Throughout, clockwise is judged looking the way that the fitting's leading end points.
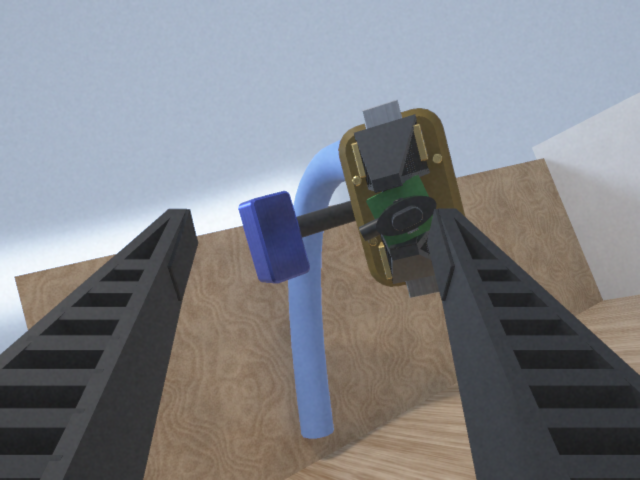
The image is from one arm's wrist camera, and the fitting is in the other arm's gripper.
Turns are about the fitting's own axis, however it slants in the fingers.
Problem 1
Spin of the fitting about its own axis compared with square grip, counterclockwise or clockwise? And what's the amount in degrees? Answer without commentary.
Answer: Clockwise, 12°
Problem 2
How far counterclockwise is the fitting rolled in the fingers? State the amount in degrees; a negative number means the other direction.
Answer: -12
